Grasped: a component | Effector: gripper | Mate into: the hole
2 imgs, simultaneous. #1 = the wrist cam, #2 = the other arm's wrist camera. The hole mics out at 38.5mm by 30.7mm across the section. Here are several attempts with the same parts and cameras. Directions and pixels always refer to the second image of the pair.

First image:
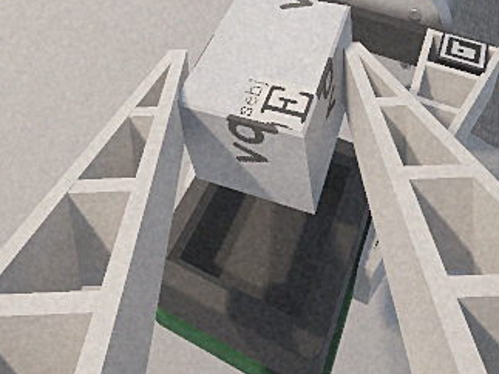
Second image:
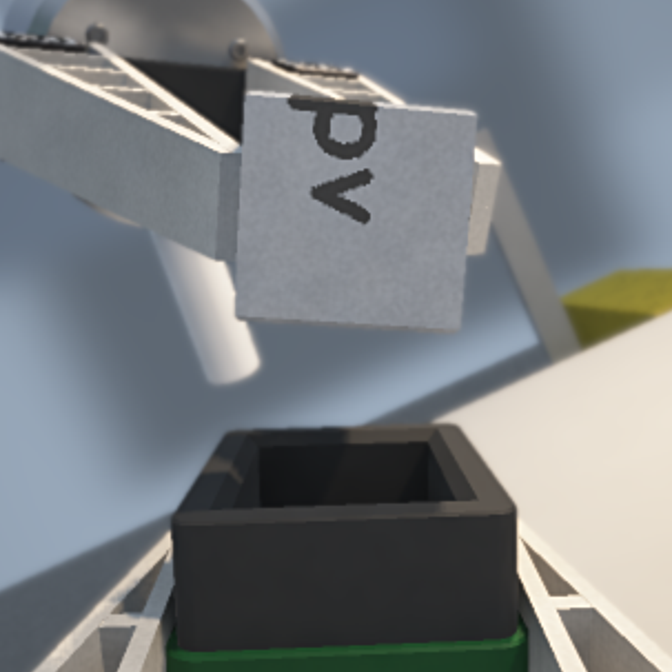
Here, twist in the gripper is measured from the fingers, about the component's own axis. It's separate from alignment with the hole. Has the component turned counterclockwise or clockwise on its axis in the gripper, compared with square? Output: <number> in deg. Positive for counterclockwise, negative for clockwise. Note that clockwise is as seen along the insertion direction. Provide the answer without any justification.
-23
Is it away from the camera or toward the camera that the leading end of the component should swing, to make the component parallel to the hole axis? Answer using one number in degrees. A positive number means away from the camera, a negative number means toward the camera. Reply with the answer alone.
2
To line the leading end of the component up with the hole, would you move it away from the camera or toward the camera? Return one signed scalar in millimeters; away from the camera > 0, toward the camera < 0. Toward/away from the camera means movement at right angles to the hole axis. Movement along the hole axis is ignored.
7
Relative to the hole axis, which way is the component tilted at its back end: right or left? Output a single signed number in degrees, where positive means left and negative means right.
-5
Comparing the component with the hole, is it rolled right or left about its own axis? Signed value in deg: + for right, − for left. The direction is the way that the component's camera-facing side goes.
3
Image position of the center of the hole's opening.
[343, 461]

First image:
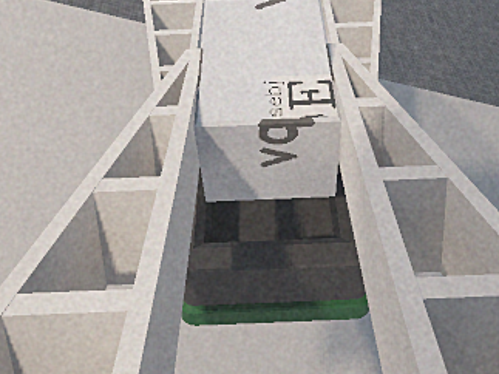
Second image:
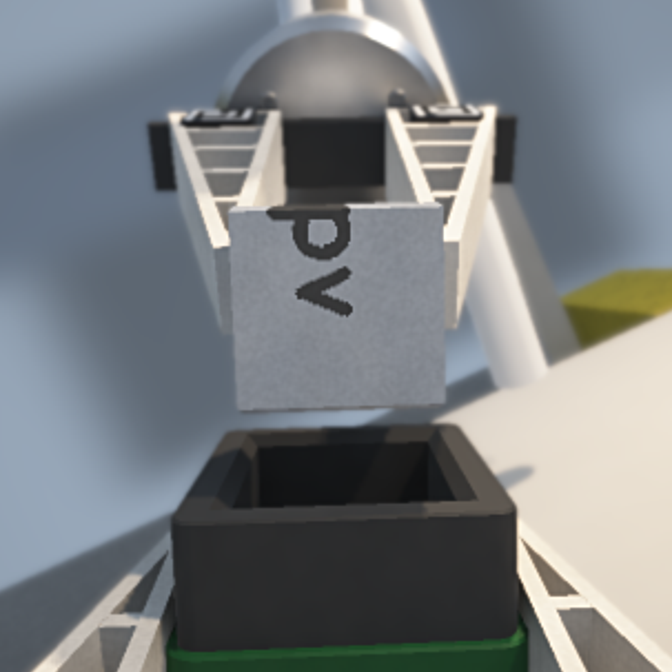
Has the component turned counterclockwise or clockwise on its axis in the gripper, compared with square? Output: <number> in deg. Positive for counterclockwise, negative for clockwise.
0
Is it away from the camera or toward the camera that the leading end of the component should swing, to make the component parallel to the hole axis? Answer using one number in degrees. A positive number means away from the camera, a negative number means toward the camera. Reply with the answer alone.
0
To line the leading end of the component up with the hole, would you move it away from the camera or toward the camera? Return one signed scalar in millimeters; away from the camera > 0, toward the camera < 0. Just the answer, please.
0
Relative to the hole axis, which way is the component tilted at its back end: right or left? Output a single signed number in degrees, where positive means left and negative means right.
0
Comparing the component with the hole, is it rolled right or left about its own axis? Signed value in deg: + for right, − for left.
0
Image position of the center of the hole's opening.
[343, 461]

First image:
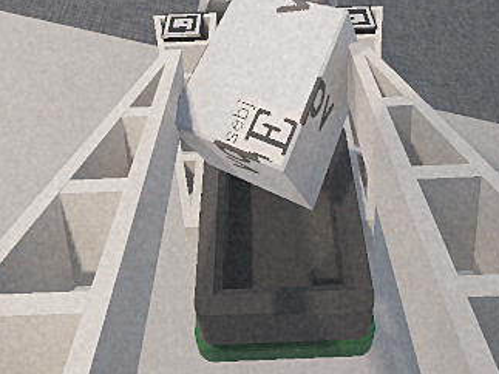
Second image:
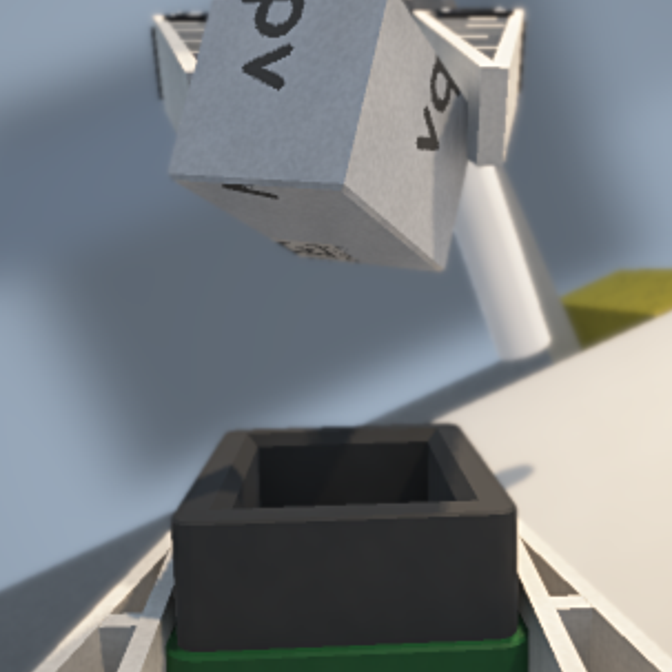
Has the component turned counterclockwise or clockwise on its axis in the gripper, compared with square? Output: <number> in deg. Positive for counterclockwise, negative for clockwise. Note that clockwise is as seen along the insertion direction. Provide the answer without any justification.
-28
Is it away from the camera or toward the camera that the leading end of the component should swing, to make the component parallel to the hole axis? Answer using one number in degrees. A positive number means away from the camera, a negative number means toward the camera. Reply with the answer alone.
13
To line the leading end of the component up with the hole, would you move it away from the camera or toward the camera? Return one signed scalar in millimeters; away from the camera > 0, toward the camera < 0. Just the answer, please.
3
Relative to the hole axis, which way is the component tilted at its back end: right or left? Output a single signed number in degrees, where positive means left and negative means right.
-15
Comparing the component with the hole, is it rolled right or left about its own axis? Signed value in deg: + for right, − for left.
-29
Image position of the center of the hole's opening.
[343, 461]

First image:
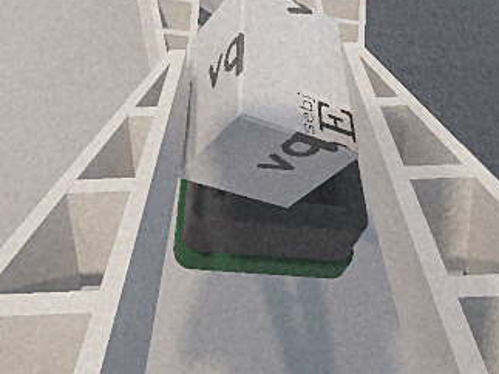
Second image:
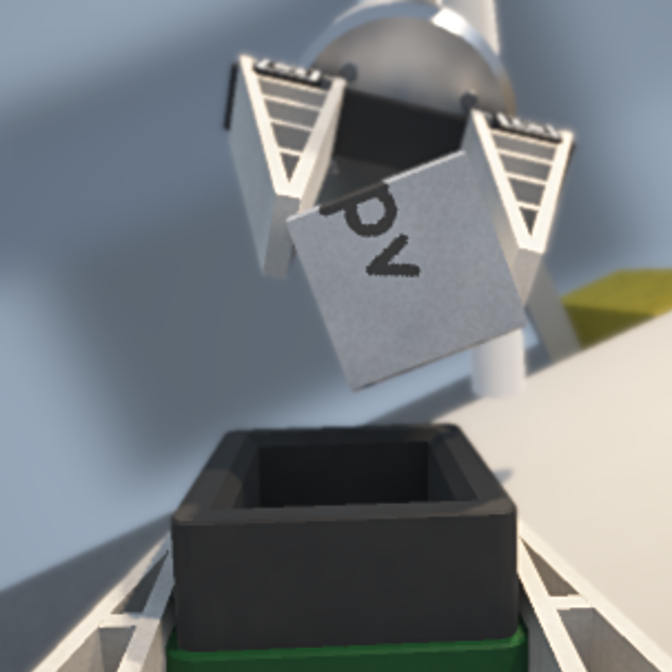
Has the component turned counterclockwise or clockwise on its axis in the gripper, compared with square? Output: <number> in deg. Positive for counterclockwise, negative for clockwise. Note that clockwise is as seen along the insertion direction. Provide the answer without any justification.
-2
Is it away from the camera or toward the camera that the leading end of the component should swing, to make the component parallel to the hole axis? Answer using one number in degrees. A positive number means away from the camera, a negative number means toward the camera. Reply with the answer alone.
2
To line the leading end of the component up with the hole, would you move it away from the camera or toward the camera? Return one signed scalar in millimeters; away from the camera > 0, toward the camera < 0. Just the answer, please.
-11
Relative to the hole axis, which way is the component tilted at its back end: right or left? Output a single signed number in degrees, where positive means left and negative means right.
20
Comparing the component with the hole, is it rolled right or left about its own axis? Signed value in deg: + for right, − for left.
0
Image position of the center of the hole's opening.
[343, 461]

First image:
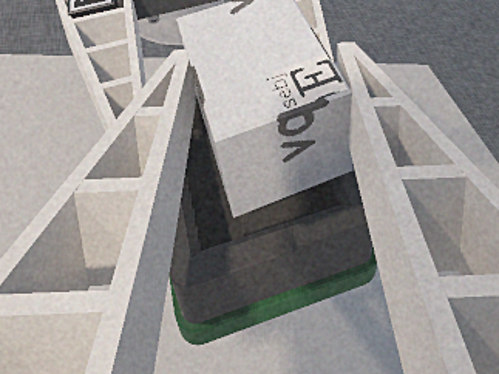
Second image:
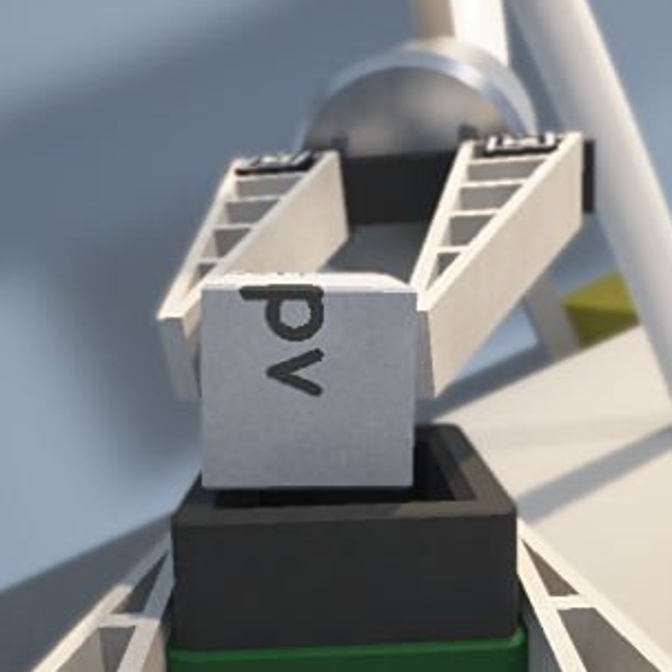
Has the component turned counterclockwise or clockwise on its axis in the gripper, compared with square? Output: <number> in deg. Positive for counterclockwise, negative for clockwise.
18
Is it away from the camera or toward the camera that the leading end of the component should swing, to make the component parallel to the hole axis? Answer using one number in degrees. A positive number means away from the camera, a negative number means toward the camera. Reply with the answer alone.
-1
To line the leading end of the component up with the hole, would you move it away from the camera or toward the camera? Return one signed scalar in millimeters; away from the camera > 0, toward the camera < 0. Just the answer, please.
1
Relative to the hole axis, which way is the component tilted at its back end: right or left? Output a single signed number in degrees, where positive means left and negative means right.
-3
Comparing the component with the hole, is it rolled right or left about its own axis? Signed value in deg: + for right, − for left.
2
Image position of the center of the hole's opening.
[343, 461]
